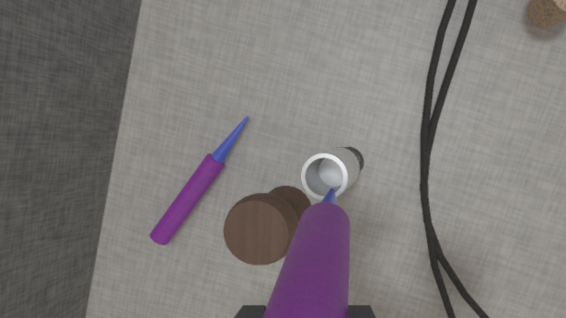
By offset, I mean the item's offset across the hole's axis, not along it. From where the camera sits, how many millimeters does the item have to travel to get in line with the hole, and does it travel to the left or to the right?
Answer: 4 mm, to the left
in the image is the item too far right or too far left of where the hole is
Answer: too far right
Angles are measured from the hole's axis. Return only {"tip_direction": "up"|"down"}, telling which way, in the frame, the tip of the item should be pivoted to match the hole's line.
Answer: {"tip_direction": "down"}
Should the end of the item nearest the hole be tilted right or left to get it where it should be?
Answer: right
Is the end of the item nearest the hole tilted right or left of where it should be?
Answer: left
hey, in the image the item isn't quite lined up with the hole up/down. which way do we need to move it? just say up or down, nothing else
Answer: up
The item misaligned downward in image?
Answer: Yes
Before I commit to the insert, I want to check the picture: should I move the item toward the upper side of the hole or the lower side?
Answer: Move it toward the upper side in the picture.
